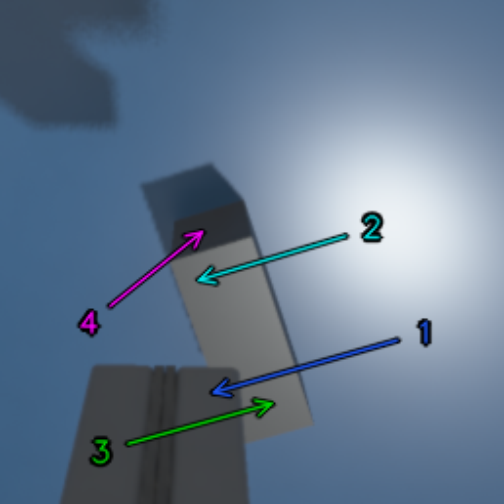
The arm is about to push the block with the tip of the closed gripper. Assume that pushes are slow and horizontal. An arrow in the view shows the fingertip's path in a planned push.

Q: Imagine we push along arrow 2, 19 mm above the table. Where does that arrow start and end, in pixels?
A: From (345, 236) to (199, 280)

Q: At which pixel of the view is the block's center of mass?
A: (240, 317)

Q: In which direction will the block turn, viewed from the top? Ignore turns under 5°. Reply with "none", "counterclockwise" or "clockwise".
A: counterclockwise
